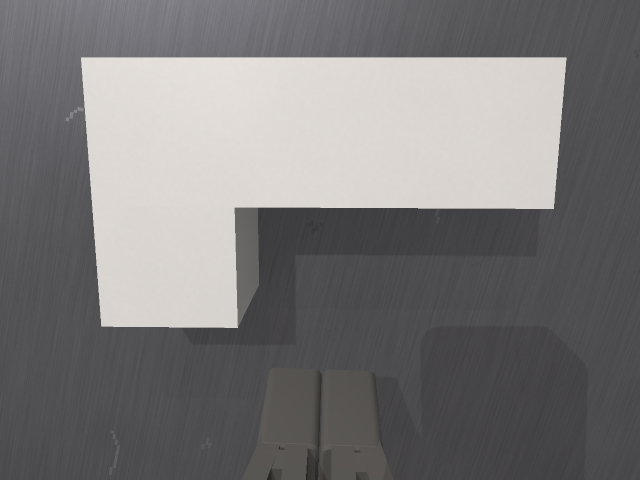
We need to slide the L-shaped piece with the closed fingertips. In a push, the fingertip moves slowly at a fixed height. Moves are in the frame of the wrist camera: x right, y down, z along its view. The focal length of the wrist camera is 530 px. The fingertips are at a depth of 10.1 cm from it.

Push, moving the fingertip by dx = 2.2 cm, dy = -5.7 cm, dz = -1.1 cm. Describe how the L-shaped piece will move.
It slides, and turns counterclockwise by about 35° (seen from above).

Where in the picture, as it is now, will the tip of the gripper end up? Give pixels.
(450, 88)
